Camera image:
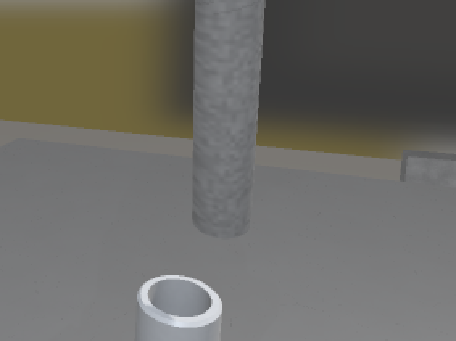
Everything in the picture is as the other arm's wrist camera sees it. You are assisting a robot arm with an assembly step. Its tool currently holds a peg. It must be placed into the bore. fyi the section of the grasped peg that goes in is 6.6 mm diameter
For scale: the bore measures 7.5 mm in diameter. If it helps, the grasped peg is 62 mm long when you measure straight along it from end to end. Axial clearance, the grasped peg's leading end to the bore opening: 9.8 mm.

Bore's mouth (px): [179, 297]
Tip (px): [221, 220]
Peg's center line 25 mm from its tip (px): [229, 11]
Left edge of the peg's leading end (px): [192, 217]
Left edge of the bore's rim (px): [148, 291]
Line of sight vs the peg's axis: 54 deg
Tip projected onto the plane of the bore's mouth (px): [214, 294]
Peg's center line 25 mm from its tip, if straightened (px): [240, 3]
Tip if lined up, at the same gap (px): [184, 222]
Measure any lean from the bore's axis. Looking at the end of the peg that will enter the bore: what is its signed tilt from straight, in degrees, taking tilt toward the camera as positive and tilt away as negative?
-10°
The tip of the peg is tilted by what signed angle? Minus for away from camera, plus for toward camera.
-10°
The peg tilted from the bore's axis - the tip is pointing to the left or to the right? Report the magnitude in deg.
Right, 3 deg
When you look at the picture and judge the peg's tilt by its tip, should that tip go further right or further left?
The tip should go further left.
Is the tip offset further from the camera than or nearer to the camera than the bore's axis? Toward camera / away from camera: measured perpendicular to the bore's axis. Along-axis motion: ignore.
Further
